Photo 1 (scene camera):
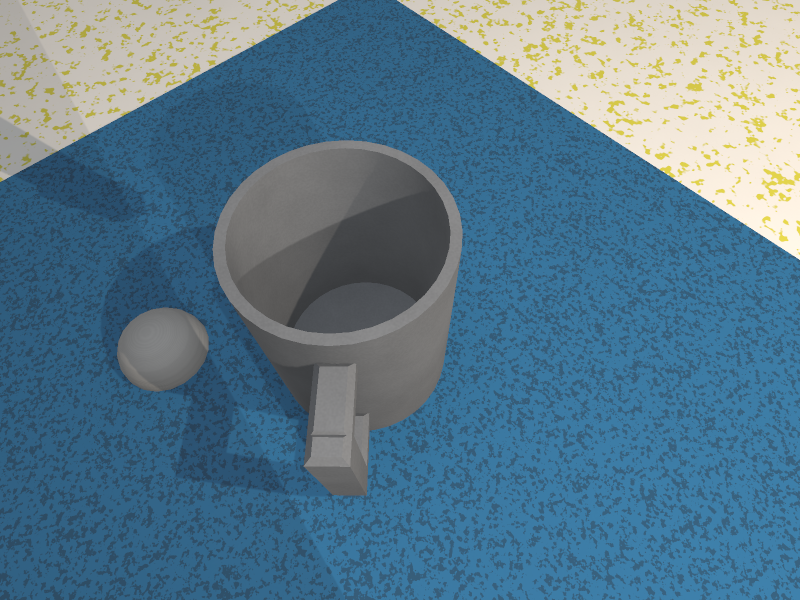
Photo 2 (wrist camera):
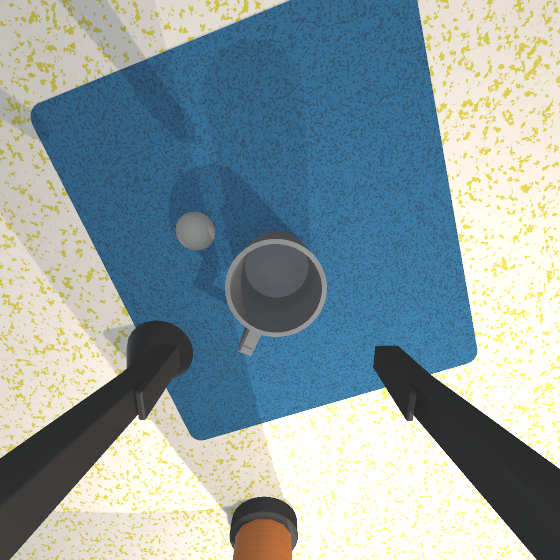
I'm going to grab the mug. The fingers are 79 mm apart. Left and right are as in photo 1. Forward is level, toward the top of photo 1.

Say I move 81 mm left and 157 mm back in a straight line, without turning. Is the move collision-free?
Yes.
